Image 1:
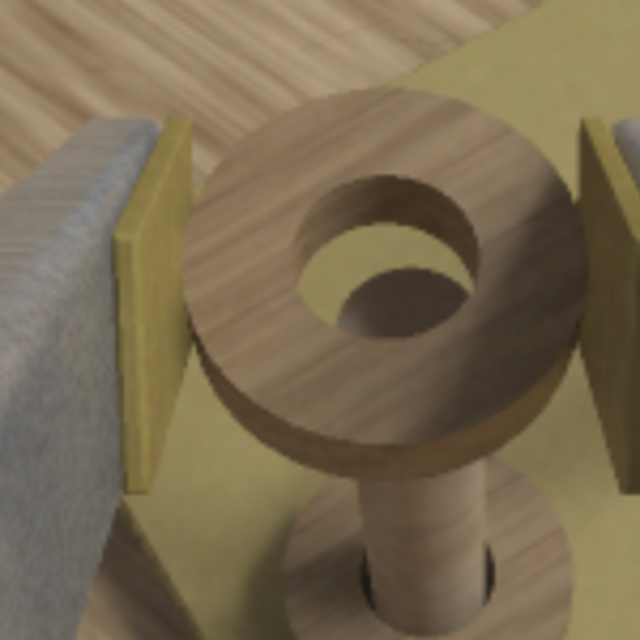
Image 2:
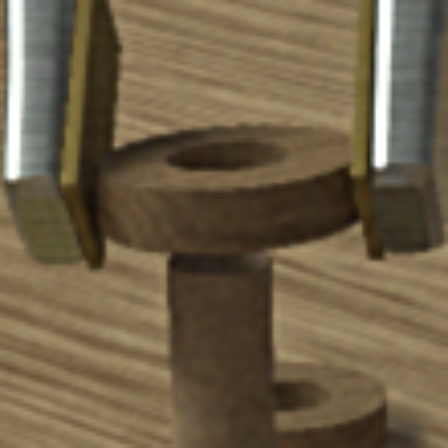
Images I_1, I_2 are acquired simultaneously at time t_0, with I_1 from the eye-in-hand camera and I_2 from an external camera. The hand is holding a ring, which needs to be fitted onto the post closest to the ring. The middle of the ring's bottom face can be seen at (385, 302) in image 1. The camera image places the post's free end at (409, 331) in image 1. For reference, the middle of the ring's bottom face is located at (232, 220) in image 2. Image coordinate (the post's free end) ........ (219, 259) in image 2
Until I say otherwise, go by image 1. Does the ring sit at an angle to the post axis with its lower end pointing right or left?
left

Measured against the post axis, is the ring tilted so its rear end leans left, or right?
right

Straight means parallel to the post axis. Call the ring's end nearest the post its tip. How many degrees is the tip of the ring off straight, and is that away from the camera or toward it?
2°, away from the camera

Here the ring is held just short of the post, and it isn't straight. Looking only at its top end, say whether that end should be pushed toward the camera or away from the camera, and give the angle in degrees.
Away from the camera, 2°
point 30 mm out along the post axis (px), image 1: (389, 81)
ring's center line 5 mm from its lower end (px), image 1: (385, 267)
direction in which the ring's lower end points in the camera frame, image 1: [0.00, 0.51, 0.86]
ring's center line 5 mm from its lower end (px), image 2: (229, 172)
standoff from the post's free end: 4.2 mm
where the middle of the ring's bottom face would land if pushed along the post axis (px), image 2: (233, 260)
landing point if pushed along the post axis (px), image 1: (388, 331)
